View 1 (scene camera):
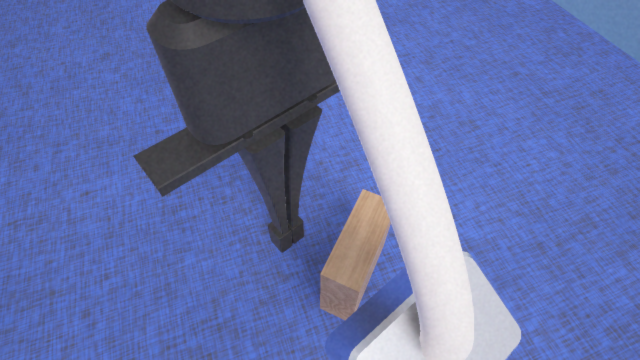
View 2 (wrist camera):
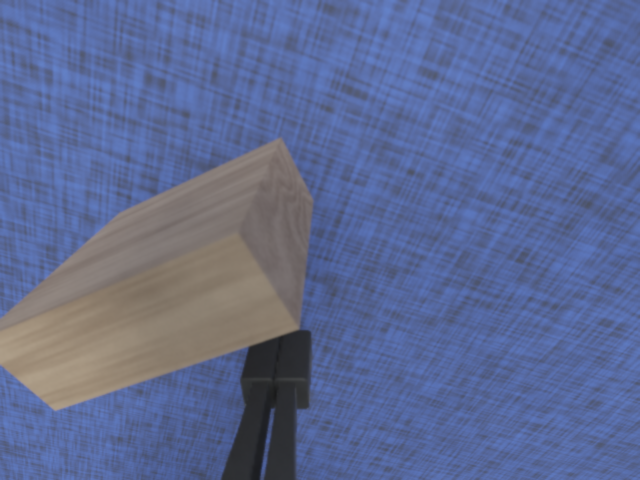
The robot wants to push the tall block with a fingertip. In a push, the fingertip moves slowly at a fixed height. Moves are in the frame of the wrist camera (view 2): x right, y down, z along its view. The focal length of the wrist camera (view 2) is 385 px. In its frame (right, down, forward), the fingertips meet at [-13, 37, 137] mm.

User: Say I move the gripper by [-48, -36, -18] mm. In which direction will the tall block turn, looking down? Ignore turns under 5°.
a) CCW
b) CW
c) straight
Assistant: b

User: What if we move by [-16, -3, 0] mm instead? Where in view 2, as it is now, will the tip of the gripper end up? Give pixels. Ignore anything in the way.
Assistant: [237, 336]

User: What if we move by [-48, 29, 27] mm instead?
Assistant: [176, 394]

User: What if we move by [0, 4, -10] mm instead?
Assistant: [280, 364]

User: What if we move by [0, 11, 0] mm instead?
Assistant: [283, 373]
